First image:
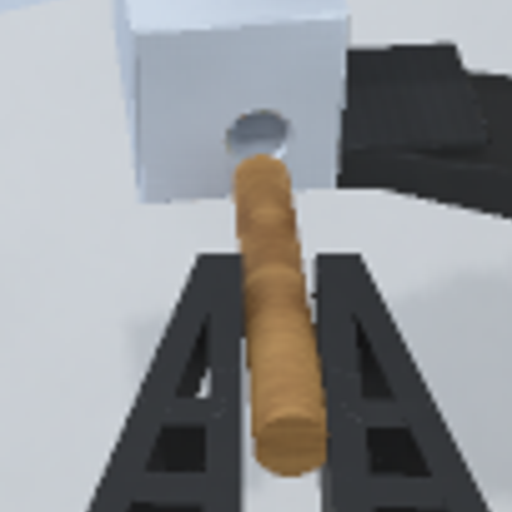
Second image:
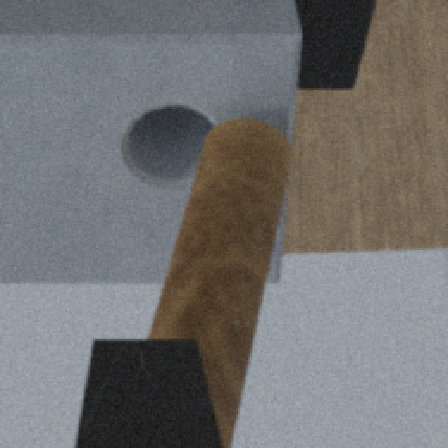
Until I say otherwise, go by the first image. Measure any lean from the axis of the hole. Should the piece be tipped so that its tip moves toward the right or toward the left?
Its tip should move toward the left.

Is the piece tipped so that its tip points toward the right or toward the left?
Its tip points toward the right.

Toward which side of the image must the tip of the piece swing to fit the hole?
Left

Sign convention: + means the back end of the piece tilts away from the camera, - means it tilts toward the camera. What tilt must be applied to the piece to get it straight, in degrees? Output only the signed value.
+14

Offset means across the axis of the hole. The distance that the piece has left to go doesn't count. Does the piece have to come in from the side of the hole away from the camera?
Yes
